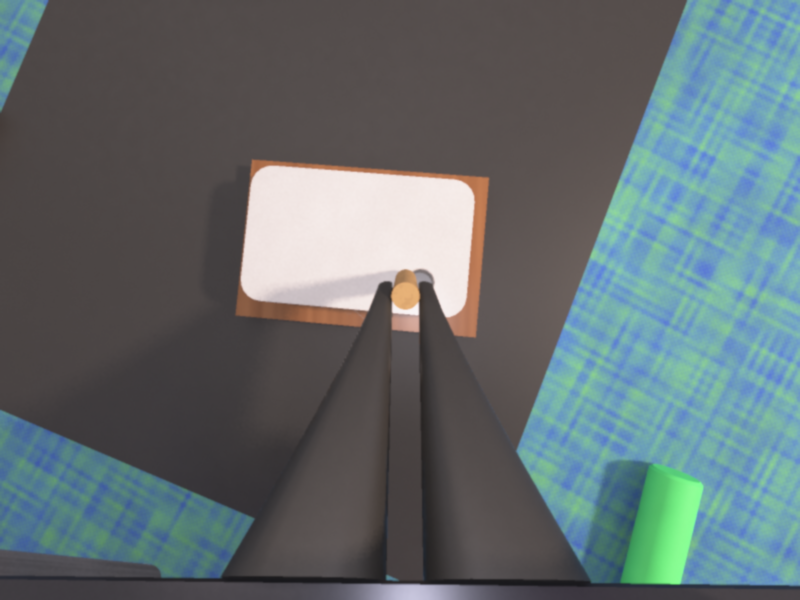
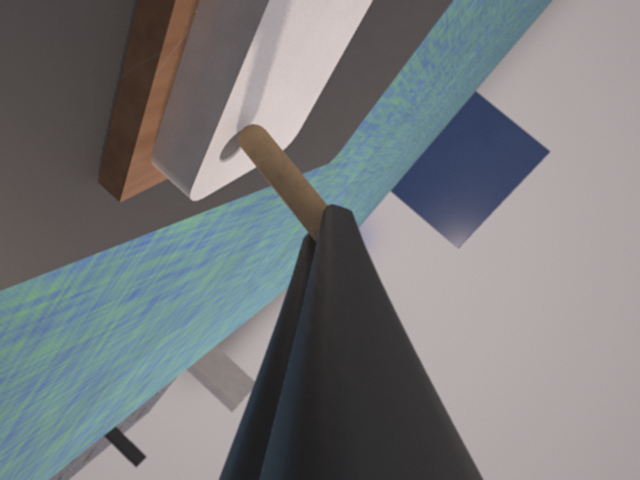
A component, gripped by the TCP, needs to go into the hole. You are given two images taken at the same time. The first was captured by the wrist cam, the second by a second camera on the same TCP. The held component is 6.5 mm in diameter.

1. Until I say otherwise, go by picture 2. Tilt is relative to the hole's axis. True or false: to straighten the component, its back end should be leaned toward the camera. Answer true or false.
false

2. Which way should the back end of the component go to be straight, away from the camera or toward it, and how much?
Away from the camera, 8 degrees.

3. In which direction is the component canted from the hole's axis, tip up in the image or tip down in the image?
Up

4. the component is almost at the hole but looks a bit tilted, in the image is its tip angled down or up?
its tip is angled up.

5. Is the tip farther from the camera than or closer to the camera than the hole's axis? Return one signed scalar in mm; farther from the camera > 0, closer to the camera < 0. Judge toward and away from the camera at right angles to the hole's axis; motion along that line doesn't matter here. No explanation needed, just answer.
-2.2

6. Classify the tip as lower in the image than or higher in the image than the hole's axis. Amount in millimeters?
Higher, 4.2 mm

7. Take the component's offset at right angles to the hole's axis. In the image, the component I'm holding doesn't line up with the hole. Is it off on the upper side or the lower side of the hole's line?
upper
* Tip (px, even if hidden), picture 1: x=405, y=278
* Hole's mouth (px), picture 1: x=420, y=282
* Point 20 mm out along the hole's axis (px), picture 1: x=421, y=276
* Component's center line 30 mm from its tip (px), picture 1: x=405, y=292
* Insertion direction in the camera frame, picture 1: [0.03, 0.04, 1.00]
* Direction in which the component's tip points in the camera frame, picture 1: [0.01, -0.17, 0.98]
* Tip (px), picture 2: x=245, y=129
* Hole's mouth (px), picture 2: x=234, y=145
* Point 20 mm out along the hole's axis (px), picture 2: x=303, y=205
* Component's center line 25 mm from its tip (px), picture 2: x=316, y=217
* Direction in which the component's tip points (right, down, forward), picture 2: [-0.61, -0.76, 0.22]
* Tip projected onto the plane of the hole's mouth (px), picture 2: x=244, y=128
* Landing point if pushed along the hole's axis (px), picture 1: x=405, y=278
